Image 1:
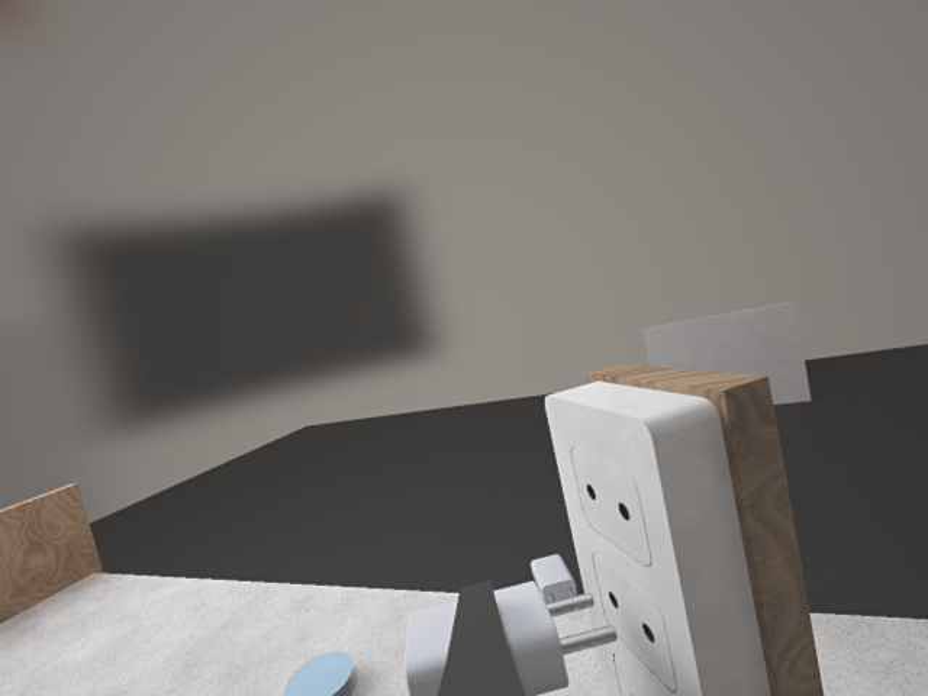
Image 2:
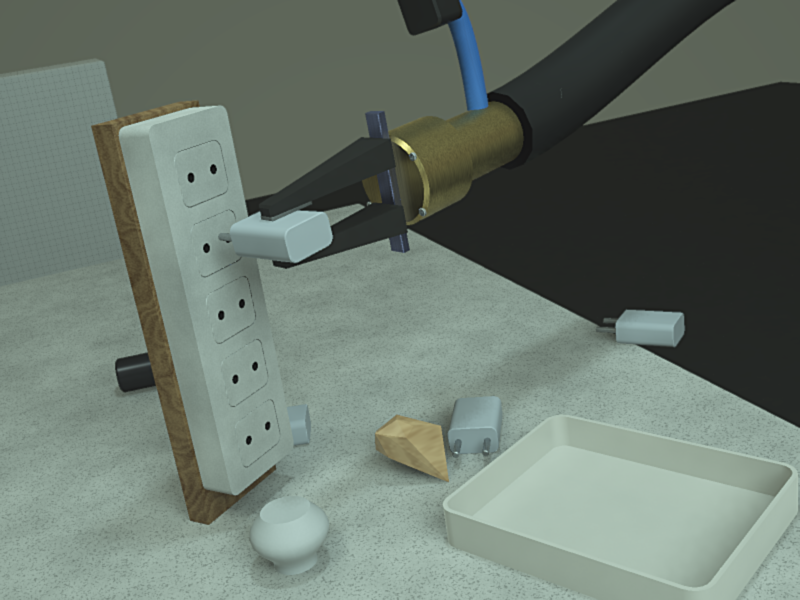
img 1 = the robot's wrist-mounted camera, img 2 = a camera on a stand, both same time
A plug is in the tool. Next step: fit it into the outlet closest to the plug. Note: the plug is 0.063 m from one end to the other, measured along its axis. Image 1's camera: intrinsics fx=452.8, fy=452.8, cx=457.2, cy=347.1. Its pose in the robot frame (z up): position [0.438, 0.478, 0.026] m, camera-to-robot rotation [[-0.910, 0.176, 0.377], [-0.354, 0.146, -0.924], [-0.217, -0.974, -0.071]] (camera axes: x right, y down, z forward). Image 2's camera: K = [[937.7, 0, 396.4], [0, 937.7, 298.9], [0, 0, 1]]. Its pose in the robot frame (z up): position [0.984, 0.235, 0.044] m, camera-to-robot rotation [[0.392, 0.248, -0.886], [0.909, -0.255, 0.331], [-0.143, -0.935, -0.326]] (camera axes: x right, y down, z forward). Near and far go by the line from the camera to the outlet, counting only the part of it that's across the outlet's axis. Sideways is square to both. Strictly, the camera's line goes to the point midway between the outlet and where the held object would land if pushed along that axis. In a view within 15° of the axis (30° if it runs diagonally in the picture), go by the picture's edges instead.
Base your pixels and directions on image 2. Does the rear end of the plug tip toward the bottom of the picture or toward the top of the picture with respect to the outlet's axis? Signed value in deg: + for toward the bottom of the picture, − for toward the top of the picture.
+3
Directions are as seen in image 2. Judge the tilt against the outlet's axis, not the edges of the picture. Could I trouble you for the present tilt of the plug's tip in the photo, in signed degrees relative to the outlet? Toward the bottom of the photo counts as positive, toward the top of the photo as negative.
-3°
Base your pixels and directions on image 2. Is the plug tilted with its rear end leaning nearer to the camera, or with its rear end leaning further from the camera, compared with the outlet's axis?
Nearer
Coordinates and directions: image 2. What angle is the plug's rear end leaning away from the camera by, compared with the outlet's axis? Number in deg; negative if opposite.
-10
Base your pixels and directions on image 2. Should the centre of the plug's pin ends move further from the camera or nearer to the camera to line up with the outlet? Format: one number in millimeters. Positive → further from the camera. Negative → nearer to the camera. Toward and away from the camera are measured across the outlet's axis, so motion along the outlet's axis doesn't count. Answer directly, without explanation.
-0.9
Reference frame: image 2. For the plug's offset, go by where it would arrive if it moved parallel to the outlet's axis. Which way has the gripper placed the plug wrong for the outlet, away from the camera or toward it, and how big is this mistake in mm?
Away from the camera, 0.9 mm.
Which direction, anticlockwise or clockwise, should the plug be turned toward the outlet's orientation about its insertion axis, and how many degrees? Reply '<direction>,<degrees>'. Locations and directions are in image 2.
clockwise,4
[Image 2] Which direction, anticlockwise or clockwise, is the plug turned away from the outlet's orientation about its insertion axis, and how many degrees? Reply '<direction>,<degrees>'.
anticlockwise,4
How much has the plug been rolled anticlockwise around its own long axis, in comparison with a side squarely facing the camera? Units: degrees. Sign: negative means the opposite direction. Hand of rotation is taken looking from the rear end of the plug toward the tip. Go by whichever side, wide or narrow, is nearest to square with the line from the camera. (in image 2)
+25
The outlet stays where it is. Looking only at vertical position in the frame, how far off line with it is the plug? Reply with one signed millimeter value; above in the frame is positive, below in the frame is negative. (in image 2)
+7.3 mm
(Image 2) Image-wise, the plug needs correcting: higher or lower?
Lower
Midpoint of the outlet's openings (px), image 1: (629, 615)
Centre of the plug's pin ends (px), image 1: (603, 614)
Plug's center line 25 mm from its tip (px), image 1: (529, 634)
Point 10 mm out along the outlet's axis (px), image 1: (604, 626)
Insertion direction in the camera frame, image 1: [0.94, -0.23, 0.25]
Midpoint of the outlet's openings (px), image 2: (217, 243)
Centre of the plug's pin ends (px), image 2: (233, 230)
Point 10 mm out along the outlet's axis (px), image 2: (230, 243)
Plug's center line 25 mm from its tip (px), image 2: (262, 233)
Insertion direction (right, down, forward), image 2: [-0.86, -0.05, 0.51]
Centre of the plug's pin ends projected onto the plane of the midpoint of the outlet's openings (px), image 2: (218, 230)
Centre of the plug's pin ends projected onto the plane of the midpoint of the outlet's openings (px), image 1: (632, 602)
